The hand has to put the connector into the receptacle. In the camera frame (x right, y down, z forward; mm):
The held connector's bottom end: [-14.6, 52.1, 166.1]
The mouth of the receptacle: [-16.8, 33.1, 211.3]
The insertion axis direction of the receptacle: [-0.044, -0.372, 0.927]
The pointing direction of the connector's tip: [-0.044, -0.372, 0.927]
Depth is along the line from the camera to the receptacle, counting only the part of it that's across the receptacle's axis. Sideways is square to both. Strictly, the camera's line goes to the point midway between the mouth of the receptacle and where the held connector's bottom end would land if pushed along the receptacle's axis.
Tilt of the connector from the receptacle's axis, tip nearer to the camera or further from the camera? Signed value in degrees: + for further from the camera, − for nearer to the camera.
0
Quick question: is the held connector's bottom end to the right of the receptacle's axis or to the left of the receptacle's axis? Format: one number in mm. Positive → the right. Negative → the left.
0
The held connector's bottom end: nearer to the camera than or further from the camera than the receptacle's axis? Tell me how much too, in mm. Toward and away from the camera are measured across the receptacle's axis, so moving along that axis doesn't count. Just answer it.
1 mm further
